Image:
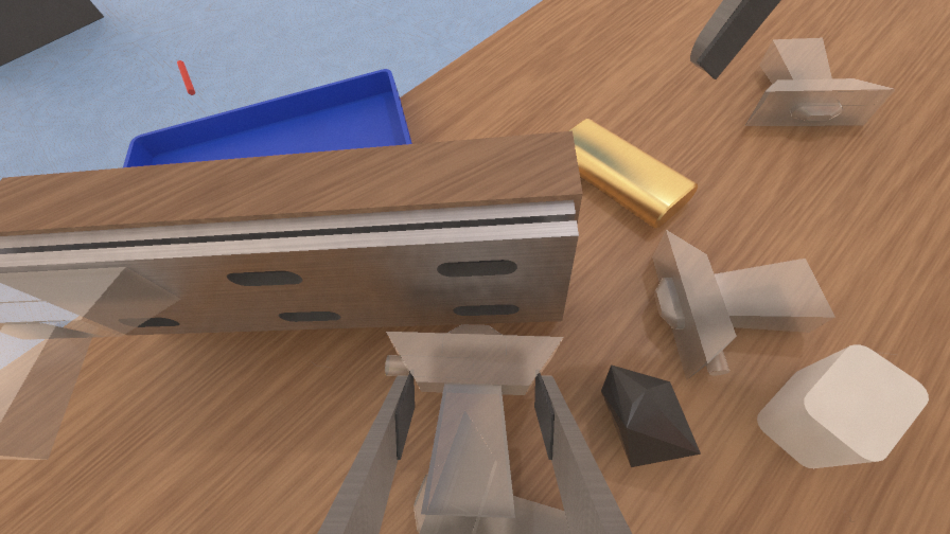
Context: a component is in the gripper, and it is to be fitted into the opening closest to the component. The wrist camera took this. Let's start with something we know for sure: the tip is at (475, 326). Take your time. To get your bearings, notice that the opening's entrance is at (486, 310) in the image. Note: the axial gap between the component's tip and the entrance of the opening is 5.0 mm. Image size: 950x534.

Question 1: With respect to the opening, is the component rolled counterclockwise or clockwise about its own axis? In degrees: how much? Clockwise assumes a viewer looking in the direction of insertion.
Clockwise, 7°
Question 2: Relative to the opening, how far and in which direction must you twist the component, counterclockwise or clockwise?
Twist it 7° counterclockwise.
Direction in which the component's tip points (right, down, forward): [0.03, -0.86, 0.51]
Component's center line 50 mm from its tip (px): (469, 485)
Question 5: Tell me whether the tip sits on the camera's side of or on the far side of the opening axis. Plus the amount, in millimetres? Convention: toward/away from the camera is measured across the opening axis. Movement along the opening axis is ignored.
Far side, 3 mm
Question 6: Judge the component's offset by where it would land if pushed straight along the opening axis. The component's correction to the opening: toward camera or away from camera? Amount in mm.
Toward camera, 3 mm.
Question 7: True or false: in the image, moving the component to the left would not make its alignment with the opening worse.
False
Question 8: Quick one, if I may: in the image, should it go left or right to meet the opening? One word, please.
right
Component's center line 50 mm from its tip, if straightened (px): (473, 485)
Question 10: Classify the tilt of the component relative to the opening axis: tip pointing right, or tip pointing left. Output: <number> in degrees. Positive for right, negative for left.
1
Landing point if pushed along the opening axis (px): (475, 313)
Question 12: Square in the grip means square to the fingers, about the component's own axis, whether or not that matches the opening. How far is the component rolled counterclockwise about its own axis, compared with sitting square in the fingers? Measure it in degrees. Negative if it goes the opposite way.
0
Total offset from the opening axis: 5 mm
